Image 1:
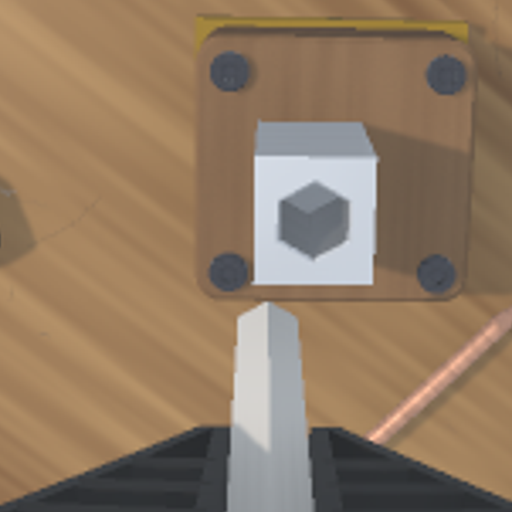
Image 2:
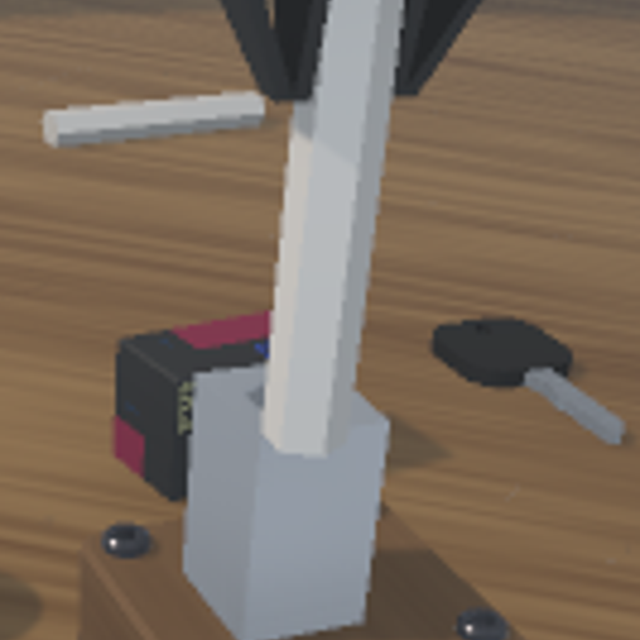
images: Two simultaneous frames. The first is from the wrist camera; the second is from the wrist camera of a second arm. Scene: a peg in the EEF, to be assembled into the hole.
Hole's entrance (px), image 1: [314, 221]
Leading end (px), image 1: [267, 332]
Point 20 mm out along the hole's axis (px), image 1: [320, 265]
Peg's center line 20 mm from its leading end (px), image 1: [268, 390]
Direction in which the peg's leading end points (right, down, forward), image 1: [-0.02, -0.22, 0.98]
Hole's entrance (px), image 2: [291, 397]
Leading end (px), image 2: [303, 438]
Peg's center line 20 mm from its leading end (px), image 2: [324, 262]
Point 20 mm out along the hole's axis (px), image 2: [307, 233]
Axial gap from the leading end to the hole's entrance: 3 mm
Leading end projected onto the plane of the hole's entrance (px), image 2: [301, 461]
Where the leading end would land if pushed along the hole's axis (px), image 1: [267, 325]

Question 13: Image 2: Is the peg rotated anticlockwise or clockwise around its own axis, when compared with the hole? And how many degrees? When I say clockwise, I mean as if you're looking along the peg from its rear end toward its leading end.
0°

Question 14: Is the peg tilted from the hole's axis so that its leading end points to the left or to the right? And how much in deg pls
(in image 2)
0°

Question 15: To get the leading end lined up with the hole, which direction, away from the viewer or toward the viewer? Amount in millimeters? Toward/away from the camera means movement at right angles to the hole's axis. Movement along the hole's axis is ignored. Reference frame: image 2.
16 mm away

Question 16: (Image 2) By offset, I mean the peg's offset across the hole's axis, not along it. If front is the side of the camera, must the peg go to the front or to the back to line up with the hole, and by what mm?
To the back, 16 mm.

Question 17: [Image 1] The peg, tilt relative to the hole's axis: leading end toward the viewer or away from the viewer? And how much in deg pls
0°
